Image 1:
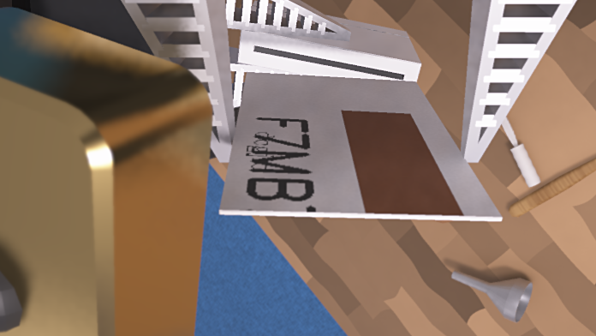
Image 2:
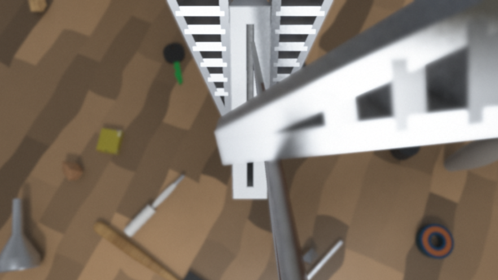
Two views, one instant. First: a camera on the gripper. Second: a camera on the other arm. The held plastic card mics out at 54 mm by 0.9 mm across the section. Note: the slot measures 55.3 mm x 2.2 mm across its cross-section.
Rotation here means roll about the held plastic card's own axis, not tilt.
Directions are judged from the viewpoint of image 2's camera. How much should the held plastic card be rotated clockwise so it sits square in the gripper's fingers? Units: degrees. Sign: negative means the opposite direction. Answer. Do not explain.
-5
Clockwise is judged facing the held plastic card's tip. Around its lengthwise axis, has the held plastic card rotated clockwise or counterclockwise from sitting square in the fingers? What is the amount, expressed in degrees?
5° counterclockwise
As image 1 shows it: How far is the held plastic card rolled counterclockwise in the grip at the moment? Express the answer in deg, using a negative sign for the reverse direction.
-5
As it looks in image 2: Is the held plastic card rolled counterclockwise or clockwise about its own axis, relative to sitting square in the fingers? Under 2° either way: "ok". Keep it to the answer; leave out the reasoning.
clockwise
